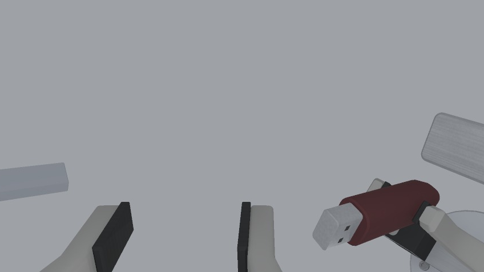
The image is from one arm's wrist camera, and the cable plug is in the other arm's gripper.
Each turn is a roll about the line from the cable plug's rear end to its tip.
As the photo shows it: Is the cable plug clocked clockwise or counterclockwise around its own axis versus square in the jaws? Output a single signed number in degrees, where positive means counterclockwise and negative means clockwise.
-17
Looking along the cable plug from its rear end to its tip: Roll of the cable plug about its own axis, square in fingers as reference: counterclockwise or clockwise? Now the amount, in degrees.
Counterclockwise, 17 deg
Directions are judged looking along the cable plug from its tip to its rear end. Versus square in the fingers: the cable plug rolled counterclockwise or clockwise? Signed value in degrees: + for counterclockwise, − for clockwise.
-17
